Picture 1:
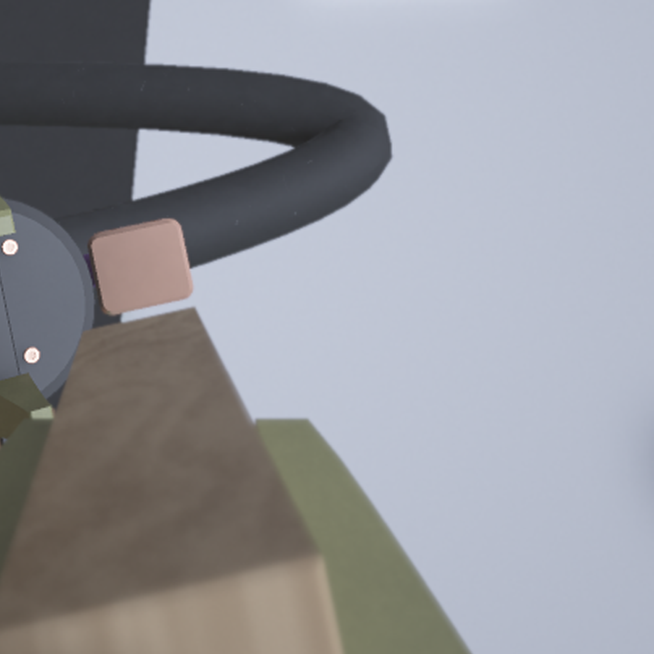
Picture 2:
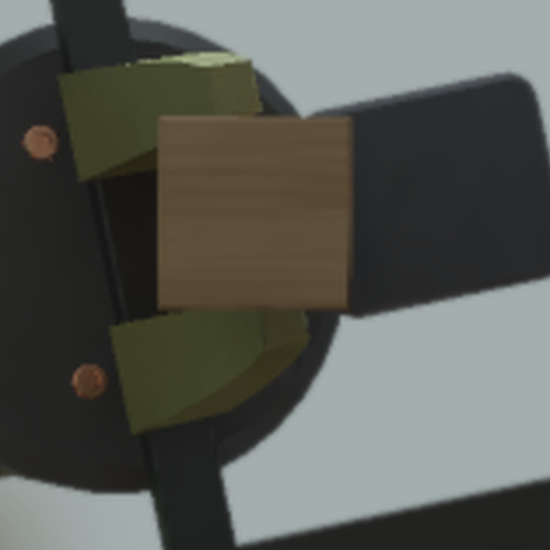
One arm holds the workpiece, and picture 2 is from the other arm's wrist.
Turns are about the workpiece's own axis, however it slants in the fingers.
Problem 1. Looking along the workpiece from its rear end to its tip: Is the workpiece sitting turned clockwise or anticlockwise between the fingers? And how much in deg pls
12° anticlockwise
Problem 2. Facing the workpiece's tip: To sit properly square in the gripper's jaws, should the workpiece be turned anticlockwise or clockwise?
Anticlockwise
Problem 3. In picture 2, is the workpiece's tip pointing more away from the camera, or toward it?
Toward
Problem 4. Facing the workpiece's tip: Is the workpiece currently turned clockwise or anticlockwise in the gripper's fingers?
Clockwise
